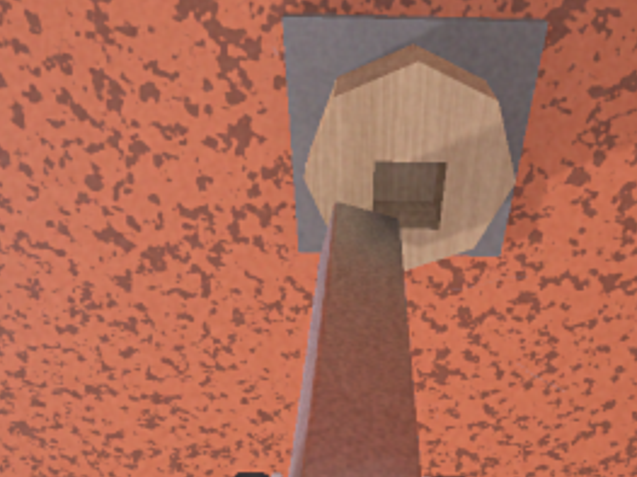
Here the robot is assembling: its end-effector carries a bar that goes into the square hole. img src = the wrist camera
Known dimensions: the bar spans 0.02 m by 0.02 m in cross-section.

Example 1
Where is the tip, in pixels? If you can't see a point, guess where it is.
[359, 239]
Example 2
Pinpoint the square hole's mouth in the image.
[408, 196]
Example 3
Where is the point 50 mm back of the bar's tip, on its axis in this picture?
[355, 345]
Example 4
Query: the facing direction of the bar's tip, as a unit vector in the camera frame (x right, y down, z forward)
[0.01, -0.65, 0.76]
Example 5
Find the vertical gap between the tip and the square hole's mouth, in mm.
6.8 mm
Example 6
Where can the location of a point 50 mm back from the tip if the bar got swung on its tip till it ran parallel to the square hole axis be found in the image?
[355, 345]
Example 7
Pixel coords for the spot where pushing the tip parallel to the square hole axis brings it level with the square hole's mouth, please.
[359, 229]
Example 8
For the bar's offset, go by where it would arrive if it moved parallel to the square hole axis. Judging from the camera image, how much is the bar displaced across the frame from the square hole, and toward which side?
15.1 mm toward the left
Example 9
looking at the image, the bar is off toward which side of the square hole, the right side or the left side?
the left side
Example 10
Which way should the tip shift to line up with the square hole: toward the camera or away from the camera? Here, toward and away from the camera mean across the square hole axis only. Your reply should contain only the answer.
toward
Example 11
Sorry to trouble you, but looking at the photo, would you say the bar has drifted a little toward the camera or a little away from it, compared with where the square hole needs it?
away
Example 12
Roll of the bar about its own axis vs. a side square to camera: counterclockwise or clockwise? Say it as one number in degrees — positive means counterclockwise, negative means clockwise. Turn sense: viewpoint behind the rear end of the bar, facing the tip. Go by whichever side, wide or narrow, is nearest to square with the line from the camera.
-14
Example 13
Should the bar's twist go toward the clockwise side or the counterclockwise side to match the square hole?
counterclockwise
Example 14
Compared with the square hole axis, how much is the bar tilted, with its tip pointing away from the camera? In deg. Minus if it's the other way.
0
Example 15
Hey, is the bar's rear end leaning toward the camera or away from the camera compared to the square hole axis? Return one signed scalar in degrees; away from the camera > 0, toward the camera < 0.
0
